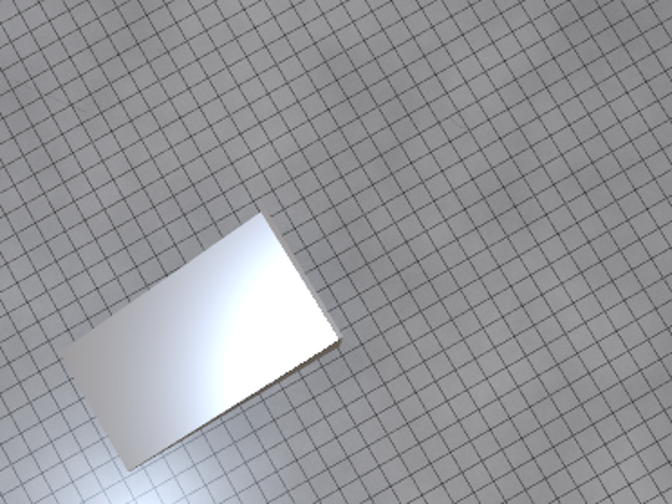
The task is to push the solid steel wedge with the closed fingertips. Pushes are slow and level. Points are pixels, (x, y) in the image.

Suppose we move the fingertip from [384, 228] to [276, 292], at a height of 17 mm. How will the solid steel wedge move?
It slides along with almost no turn.
